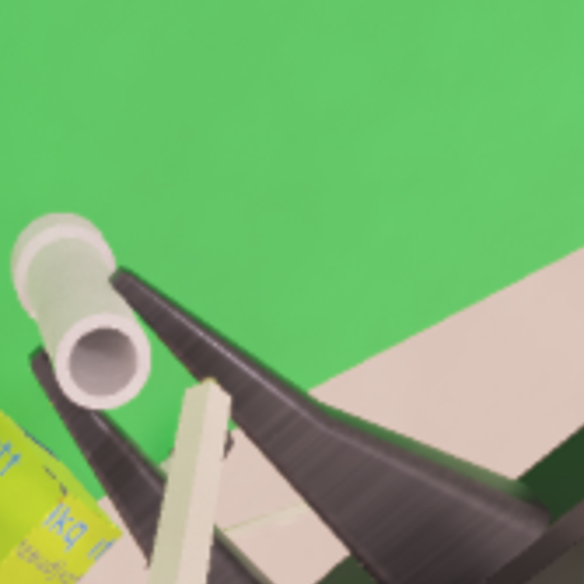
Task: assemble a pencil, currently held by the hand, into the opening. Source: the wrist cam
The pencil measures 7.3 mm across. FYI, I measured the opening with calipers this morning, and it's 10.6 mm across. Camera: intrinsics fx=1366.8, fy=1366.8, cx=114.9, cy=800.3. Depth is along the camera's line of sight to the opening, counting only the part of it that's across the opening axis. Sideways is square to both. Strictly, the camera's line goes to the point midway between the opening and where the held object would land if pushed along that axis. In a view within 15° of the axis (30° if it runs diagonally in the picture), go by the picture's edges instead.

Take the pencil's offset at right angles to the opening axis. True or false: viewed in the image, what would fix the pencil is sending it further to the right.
False
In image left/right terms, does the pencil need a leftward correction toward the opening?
Yes
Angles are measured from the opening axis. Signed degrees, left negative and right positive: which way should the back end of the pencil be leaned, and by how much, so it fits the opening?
+15.5°
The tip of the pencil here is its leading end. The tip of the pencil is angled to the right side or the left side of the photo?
It is angled to the right side.
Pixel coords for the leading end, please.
[210, 379]
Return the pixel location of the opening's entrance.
[103, 362]
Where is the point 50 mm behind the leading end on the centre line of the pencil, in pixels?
[181, 553]
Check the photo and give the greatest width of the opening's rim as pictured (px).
72 px
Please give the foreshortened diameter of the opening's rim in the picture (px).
67 px
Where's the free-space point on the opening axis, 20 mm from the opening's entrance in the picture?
[126, 415]
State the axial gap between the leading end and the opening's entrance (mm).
11.4 mm
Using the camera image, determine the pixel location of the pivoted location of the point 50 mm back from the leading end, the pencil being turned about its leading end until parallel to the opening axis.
[306, 542]
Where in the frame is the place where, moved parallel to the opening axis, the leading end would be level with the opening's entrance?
[193, 350]
